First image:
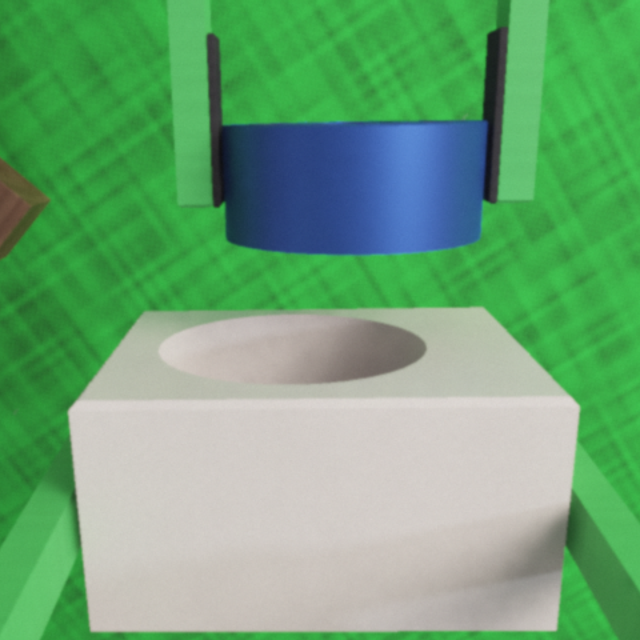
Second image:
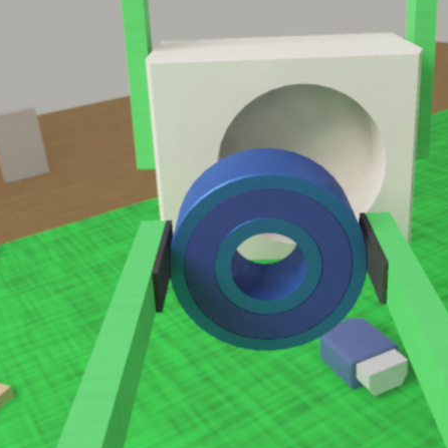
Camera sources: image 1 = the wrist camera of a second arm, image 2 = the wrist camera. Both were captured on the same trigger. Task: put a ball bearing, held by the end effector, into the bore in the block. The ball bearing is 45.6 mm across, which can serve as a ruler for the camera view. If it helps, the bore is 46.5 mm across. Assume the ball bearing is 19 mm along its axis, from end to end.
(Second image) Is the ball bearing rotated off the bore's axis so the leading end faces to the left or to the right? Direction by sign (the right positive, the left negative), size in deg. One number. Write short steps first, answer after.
Leading end at [265, 233]
10 mm back along its center line: [266, 250]
If it were straight, that would be at [266, 250]
The difference has a component of 0.0 px to the right
At about 4.12 px/mm, that's 0.0 / 4.12 = 0.0 mm
Its tail end leans asin(0.0 / 10) = 0° that way
Answer: 0

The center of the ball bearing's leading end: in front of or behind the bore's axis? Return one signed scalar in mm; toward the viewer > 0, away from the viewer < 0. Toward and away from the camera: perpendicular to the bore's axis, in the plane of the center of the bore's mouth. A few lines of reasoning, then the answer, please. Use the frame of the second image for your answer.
The second image: leading end at [265, 233], bore at [301, 167]
The first image: leading end at [351, 235], bore at [292, 344]
Let g be the gap along the axis, d the offset away from the second image's camera, and s the offset to the right in the second image
s ≈ -12.4 mm
In the second image it looks 13.7 mm out along the axis: 0.32 g + 0.94 d + 0.1 s = 13.7
In the first image it looks 19.6 mm out along the axis: 0.97 g + 0.26 d - 0.04 s = 19.6
Solving: g = 17.0 mm, d = 10.1 mm
Answer: -10.1
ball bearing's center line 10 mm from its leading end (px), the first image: [352, 178]
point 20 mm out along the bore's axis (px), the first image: [291, 228]
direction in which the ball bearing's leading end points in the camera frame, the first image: [0.02, 0.95, 0.32]
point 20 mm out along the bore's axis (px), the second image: [308, 192]
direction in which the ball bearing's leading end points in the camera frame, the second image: [-0.02, -0.37, 0.93]
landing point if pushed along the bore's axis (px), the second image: [263, 208]
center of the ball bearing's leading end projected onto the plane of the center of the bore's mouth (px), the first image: [350, 327]

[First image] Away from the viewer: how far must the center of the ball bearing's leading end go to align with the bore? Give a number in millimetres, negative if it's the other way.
-12.1
